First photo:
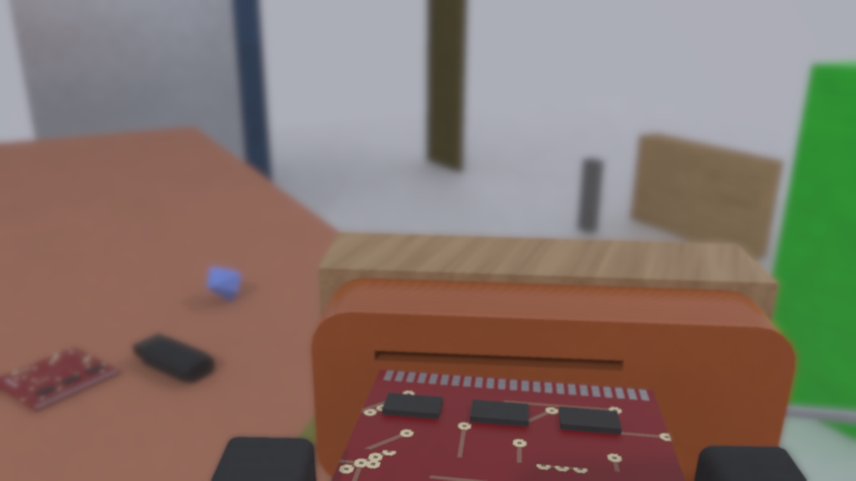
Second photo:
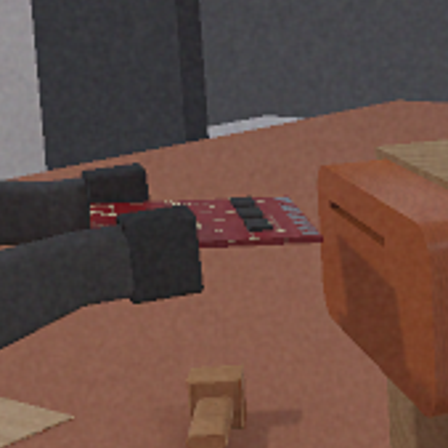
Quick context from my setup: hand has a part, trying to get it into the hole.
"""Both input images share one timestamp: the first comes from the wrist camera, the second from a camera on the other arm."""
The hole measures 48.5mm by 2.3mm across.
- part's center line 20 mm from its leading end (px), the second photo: (219, 221)
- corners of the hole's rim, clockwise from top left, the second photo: (329, 199), (383, 237), (384, 247), (329, 207)
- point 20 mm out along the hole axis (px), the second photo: (273, 231)
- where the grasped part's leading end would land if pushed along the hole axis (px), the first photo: (509, 348)
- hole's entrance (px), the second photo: (354, 221)
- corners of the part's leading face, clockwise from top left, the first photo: (382, 369), (650, 389), (649, 397), (382, 377)

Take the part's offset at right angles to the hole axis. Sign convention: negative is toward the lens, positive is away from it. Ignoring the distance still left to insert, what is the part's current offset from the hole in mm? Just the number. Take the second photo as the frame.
-2.9

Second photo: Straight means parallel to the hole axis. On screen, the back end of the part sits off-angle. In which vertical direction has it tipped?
Up
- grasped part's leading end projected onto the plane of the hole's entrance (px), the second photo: (356, 212)
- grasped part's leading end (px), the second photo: (304, 217)
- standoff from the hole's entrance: 12.8 mm

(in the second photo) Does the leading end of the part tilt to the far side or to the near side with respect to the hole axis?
near side
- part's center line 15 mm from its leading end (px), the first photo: (511, 428)
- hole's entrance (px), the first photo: (497, 360)
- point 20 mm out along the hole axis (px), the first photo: (500, 419)
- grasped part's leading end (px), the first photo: (512, 383)
